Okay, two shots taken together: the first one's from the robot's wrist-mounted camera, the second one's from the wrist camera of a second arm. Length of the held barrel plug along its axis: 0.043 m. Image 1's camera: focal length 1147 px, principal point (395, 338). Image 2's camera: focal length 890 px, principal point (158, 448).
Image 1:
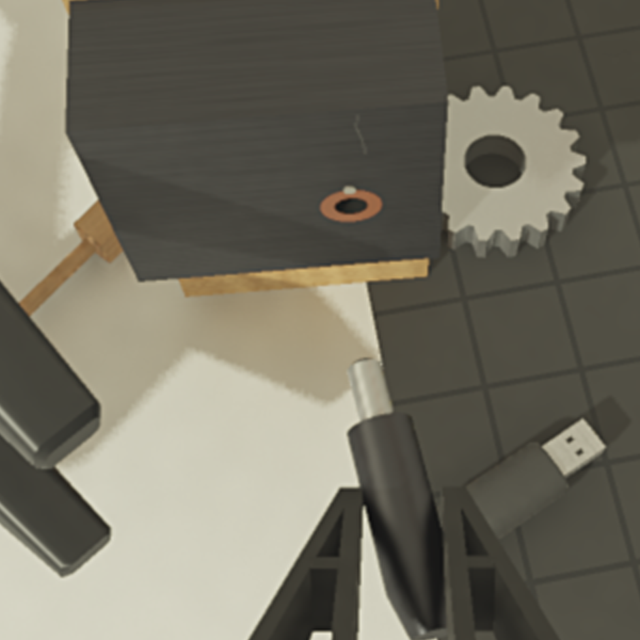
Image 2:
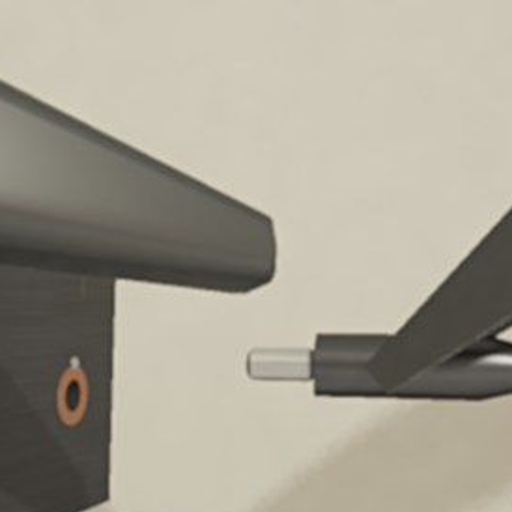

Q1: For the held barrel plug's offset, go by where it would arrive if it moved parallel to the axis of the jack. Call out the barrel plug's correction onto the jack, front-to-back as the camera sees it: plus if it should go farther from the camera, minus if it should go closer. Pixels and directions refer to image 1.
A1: +8 mm
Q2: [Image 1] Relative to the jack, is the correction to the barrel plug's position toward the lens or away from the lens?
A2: Away from the lens
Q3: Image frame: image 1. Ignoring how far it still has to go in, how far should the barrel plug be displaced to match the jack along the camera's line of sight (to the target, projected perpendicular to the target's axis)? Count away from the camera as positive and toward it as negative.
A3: +8 mm
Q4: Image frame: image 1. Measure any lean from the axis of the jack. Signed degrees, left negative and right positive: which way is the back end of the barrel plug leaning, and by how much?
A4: +9.0°
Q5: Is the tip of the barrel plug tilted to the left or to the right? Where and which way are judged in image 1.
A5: The tip is tilted to the left.
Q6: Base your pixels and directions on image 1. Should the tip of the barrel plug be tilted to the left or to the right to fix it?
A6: The tip should be tilted to the right.
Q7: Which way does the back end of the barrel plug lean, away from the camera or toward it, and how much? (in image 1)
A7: Toward the camera, 2.3 degrees.
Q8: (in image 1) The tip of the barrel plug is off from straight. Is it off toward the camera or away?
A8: away
